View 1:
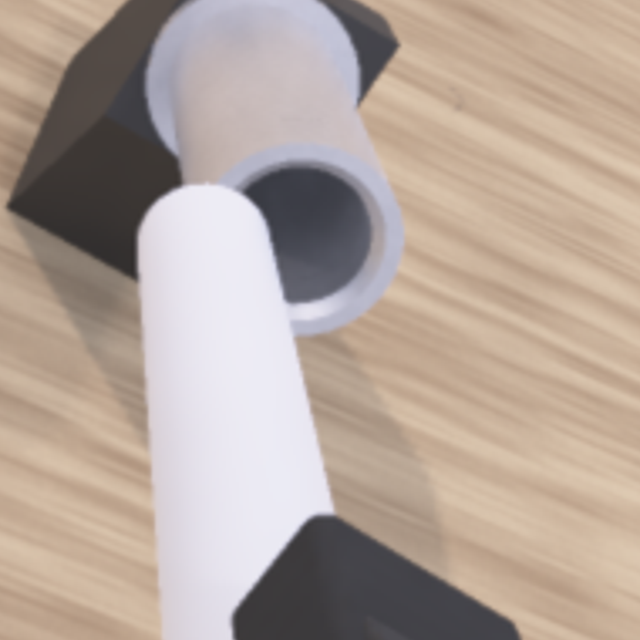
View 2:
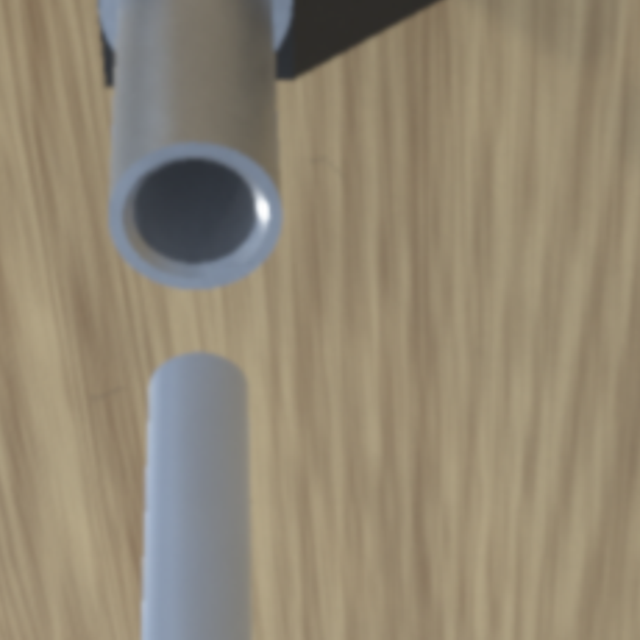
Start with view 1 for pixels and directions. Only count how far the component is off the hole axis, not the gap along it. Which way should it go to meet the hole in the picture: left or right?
Right
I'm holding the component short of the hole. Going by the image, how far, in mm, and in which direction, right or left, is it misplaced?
6.8 mm, left
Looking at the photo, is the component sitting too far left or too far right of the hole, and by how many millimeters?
Too far left, 6.8 mm
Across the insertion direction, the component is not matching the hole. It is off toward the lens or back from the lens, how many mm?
Toward the lens, 6.9 mm.
